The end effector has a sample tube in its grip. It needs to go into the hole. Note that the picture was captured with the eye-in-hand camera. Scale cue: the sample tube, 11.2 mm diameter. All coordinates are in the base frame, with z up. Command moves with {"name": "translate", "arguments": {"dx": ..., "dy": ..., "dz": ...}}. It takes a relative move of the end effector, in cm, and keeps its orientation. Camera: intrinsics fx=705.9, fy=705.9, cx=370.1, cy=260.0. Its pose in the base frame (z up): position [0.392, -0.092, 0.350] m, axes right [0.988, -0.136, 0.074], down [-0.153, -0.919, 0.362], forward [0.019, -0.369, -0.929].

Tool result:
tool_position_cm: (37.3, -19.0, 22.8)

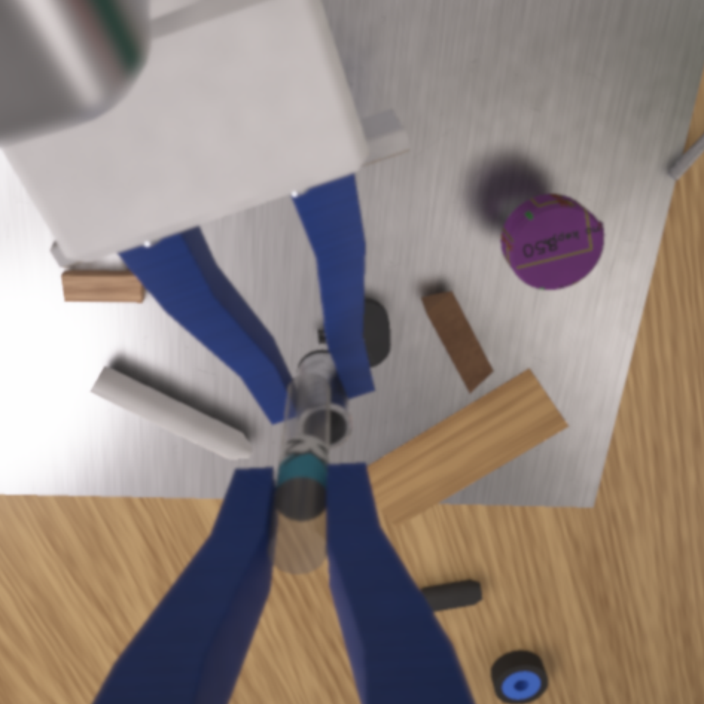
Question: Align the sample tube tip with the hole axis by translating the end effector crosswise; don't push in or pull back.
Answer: {"name": "translate", "arguments": {"dx": 0.2, "dy": -1.4, "dz": 0.0}}
